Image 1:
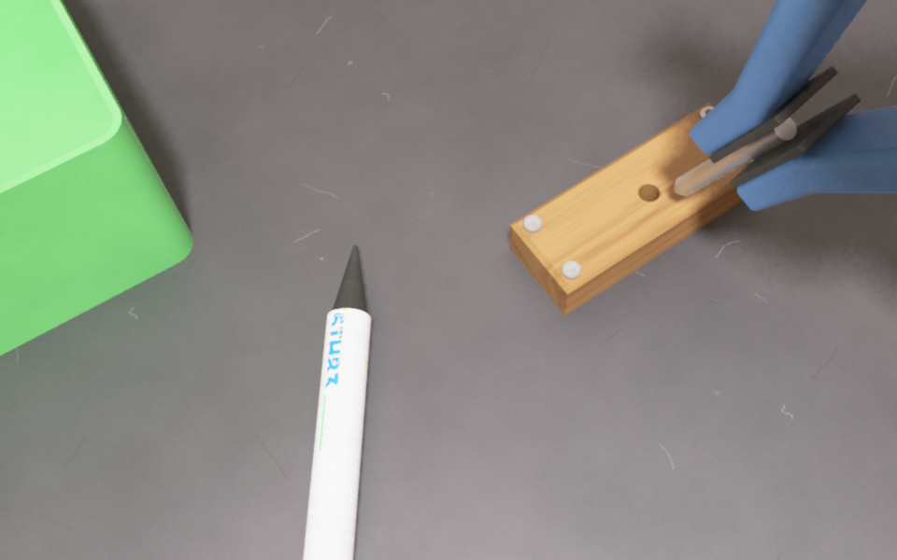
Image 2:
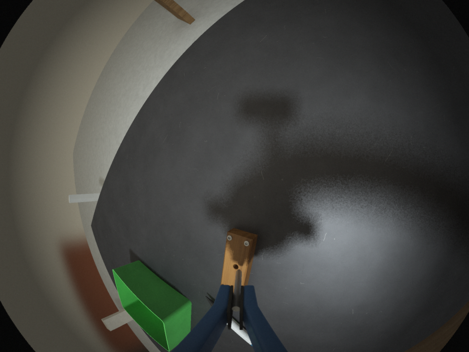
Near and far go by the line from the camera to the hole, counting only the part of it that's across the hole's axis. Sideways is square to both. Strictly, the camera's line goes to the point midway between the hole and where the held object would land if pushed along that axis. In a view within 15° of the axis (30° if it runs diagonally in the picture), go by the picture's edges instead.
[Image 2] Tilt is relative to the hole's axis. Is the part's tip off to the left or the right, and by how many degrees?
The left, 19°
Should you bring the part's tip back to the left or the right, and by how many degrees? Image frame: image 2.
The right, 19°
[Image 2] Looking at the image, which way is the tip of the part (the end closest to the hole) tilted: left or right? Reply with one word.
left
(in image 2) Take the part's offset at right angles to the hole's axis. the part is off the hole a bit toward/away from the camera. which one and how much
toward, 7 mm
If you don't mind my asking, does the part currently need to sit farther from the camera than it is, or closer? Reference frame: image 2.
farther
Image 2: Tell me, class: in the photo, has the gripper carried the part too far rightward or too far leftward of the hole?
It has carried it too far rightward.
